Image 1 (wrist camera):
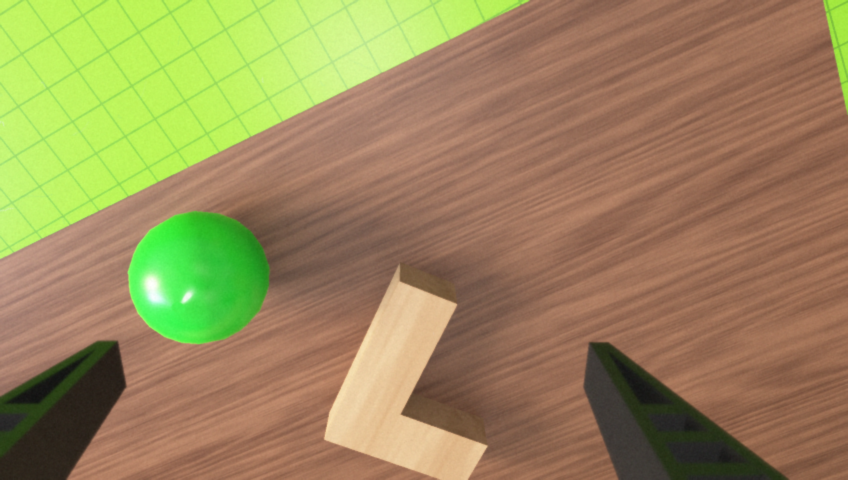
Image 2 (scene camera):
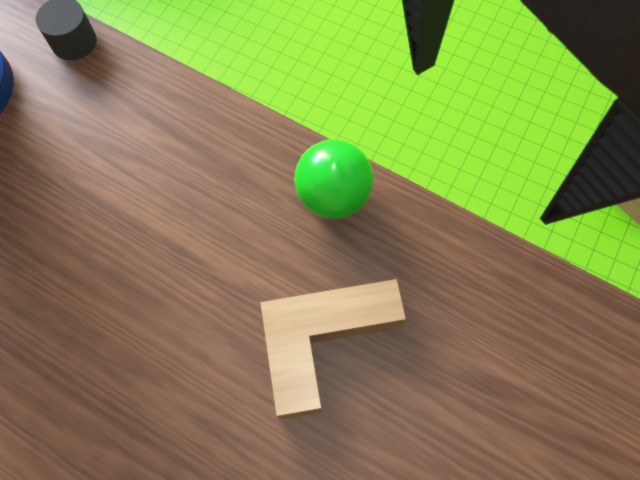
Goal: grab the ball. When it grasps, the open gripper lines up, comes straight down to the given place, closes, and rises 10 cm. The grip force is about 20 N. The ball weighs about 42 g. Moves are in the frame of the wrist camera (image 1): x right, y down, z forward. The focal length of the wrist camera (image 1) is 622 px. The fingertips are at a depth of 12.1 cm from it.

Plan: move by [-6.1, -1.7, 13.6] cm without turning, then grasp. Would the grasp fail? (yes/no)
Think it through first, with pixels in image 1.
Open fingertips: [134, 257] and [353, 259]
Their height above the table: 1.0 cm
Way in: clear.
The fingers overlap it by 4.2 cm from their tips.
Width at the pads: 5.0 cm
Once gripped, the pads press on it head-on.
Weight: about 42 g
Center of mass: [201, 277], 0.1 cm horizontally from the middle of where it's gripped
The pads can hold that.
Answer: no

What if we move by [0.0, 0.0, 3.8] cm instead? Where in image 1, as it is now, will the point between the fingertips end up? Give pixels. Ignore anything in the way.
[372, 334]

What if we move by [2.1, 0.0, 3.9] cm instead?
[453, 333]

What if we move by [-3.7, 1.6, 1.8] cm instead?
[196, 420]

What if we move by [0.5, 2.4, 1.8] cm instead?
[389, 454]
